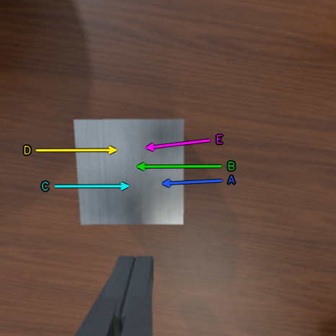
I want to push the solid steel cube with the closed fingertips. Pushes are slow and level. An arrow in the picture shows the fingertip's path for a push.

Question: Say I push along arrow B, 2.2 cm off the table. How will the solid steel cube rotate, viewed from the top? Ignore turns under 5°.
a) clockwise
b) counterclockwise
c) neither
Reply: c
